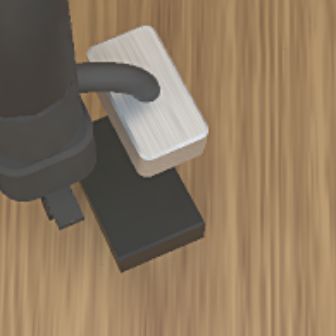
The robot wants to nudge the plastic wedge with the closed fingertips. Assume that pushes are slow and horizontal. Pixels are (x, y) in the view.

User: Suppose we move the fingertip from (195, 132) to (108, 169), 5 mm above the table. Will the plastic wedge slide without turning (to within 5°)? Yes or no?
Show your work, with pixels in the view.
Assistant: In the view, it goes mostly left.
The center of mass is at (138, 199).
The push's line passes above the center of mass.
Pushing left, above the center of mass, turns it counterclockwise.
Answer: No
